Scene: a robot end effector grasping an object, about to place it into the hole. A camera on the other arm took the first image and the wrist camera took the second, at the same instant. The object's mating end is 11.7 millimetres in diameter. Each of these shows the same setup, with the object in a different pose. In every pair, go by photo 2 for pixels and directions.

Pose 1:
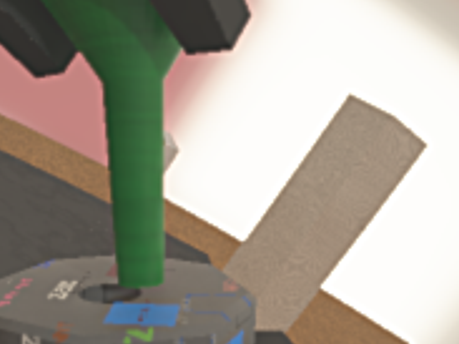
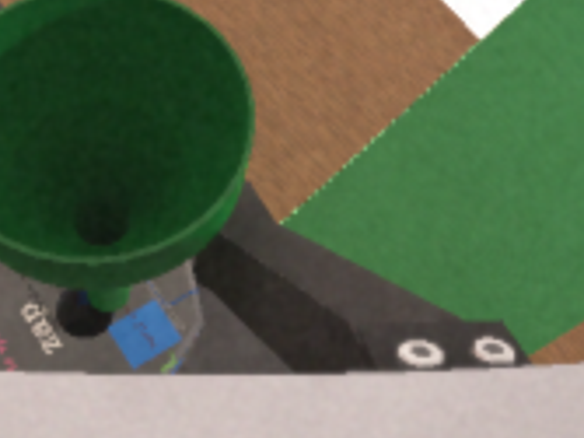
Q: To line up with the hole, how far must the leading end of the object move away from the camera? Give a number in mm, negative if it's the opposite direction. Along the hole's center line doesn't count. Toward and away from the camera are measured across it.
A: -3.4
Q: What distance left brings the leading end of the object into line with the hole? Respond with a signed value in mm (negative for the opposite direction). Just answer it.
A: 5.3
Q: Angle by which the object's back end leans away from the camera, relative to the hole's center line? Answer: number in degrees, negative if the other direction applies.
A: 0

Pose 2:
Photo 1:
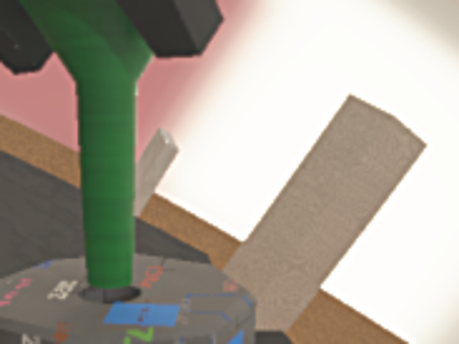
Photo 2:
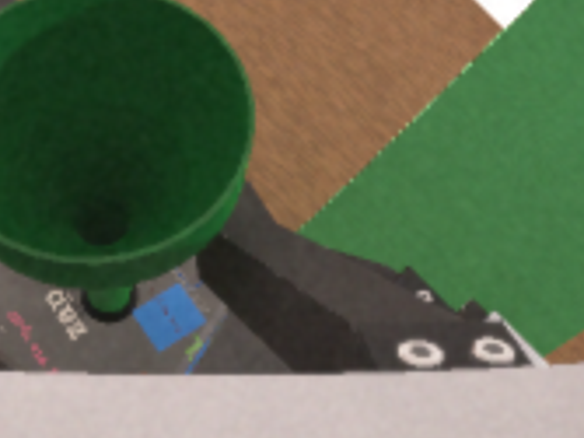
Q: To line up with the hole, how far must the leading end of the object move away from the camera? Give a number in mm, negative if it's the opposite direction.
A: 0.0
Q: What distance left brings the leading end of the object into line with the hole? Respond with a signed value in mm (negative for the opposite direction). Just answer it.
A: 0.0
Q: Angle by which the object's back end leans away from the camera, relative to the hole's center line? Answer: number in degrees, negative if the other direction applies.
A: 0

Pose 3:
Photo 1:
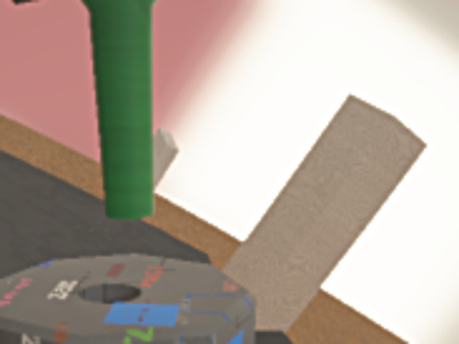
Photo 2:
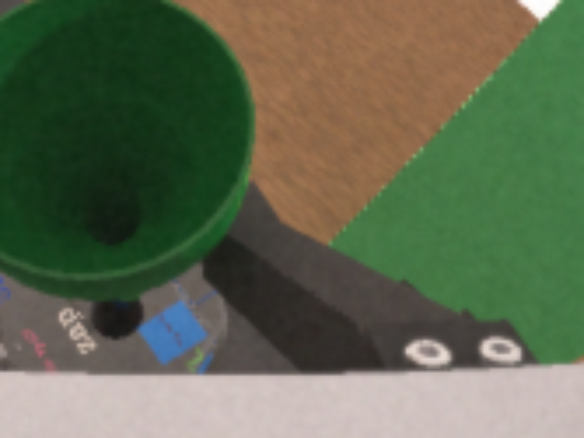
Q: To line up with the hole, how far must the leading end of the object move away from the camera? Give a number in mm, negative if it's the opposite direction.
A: -1.2
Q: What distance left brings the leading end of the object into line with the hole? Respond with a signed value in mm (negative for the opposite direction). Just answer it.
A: 4.1
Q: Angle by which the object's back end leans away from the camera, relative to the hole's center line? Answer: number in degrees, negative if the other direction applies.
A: -3

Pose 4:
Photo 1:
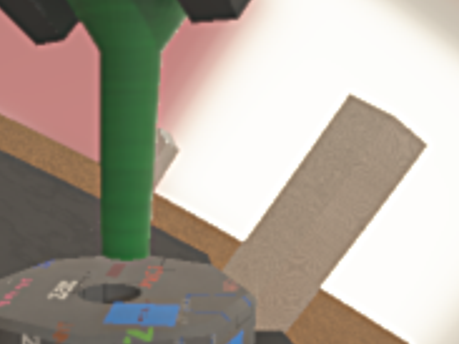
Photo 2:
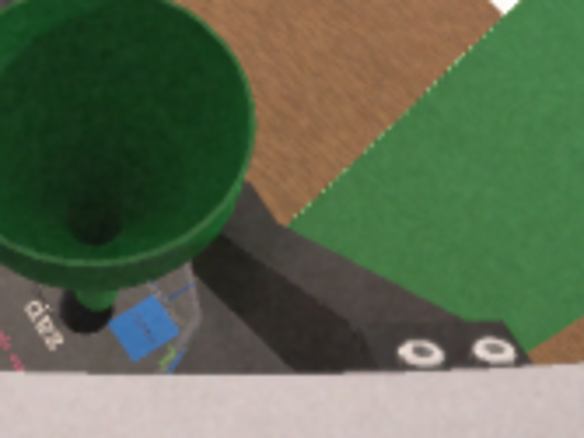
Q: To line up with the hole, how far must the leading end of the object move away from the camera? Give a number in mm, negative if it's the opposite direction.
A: -0.9
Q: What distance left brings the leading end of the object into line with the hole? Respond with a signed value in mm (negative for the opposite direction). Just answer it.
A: 3.2
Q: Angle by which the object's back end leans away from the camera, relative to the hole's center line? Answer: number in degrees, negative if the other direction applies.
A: 0

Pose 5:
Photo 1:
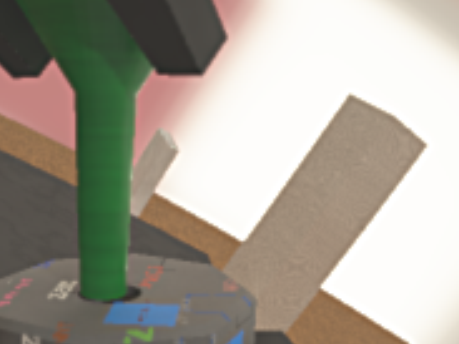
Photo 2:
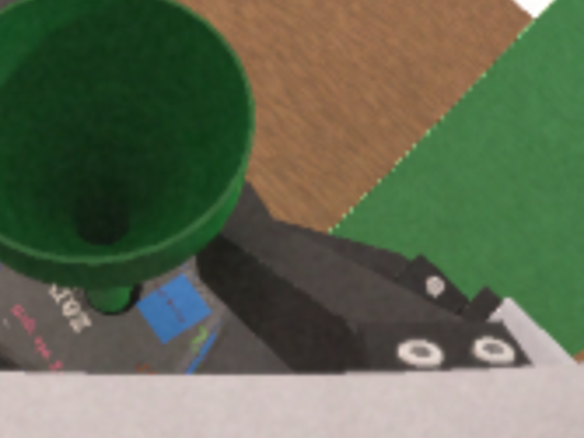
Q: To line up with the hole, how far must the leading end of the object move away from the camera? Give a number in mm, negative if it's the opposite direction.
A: 0.9
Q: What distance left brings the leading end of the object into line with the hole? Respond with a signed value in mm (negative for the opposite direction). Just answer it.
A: -1.1
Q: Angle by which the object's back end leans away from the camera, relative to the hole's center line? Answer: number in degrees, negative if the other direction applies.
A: -1
